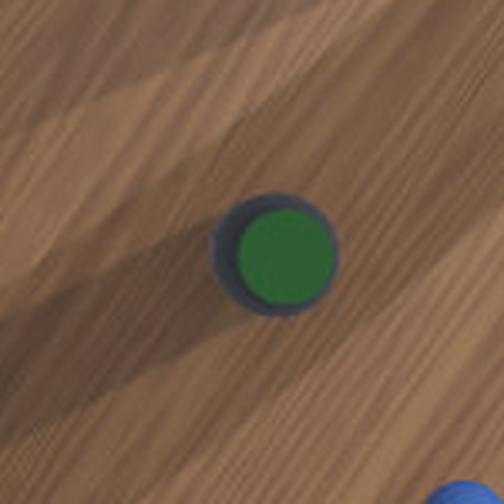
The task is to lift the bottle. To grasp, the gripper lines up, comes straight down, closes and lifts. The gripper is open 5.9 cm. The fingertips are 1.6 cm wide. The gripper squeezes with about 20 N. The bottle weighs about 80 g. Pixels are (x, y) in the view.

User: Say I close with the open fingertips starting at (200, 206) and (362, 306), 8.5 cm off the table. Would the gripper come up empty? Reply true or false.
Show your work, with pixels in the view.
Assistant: Way in: clear.
The fingers overlap it by 1.8 cm from their tips.
Width at the pads: 2.7 cm
Once gripped, the pads press on it head-on.
Weight: about 80 g
Center of mass: (270, 253), 0.0 cm horizontally from the middle of where it's gripped
The pads can hold that.
Answer: false
